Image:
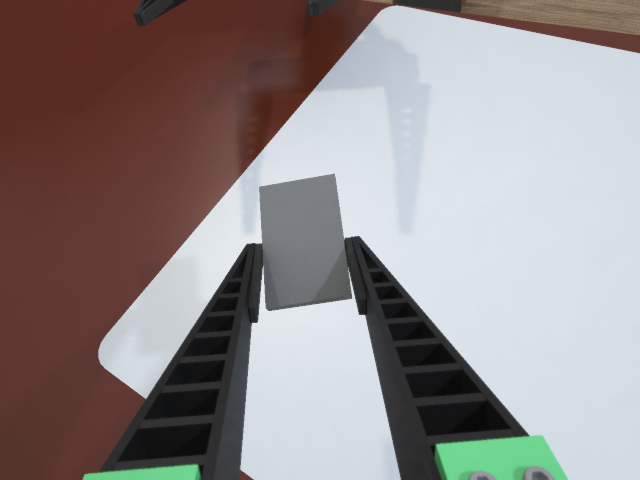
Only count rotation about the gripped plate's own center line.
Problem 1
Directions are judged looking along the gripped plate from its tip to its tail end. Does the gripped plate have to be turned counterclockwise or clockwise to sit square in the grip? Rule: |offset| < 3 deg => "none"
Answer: Counterclockwise
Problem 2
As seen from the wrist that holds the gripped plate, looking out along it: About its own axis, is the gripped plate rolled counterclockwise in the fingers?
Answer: Yes
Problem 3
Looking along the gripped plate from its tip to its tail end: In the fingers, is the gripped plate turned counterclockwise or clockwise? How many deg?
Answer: Clockwise, 9 deg
